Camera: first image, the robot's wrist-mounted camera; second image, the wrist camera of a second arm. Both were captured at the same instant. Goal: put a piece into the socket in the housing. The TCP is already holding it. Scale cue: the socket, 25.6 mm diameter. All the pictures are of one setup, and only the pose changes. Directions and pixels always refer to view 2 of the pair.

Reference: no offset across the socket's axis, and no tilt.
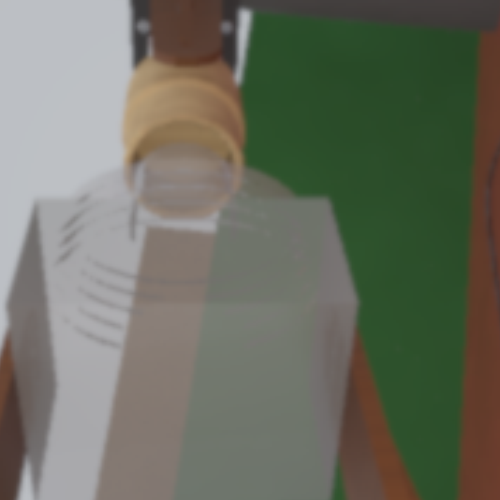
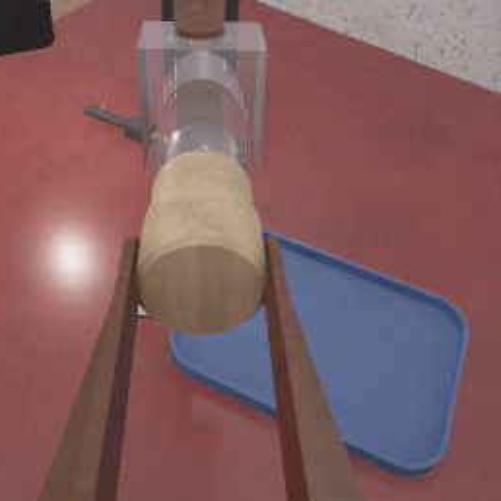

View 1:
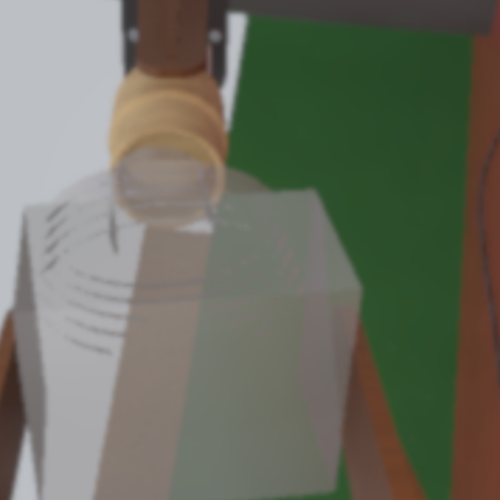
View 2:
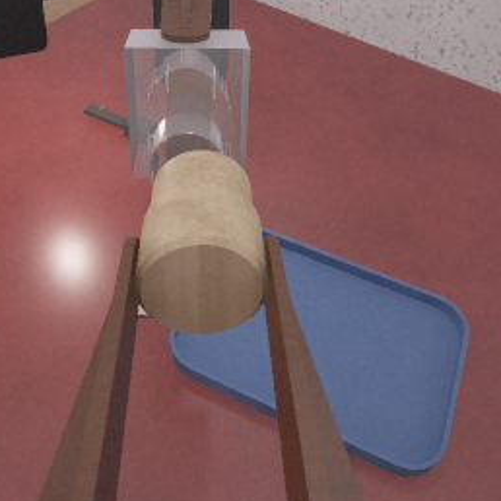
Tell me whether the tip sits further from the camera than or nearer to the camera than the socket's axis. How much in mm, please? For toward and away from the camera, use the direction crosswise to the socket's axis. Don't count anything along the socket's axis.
Nearer, 2 mm
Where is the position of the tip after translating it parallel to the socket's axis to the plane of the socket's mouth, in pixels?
(186, 185)
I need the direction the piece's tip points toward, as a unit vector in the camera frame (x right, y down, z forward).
[0.07, 0.46, -0.88]
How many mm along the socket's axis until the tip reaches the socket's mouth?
11 mm

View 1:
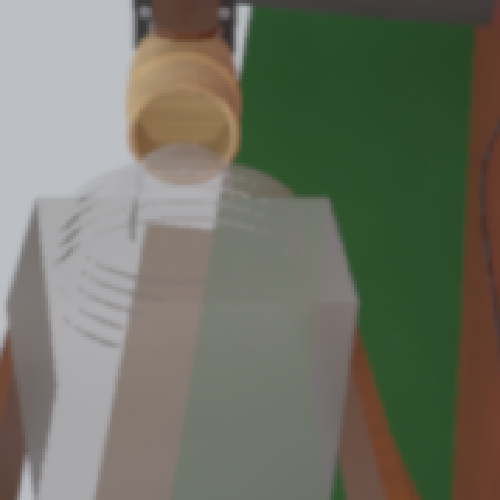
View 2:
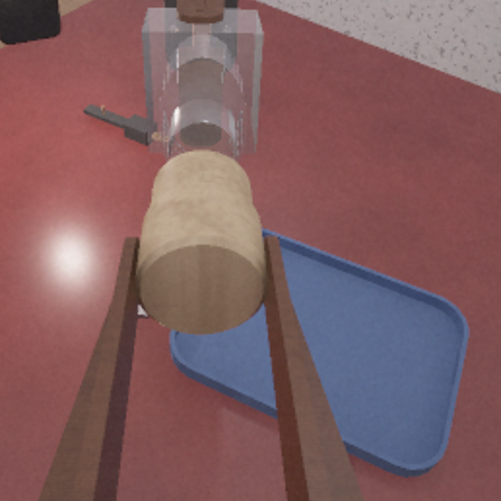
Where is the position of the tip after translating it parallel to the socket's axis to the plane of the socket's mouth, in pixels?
(203, 191)
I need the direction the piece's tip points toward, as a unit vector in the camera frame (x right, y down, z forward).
[0.05, 0.55, -0.83]
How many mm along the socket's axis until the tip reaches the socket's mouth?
25 mm
